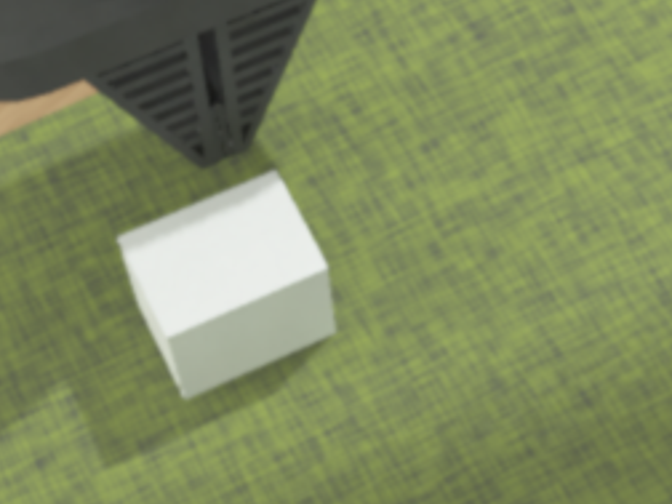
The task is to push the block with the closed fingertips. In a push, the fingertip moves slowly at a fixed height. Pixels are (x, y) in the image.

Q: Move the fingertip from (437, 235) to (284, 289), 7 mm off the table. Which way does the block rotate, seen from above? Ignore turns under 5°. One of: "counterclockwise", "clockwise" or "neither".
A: neither
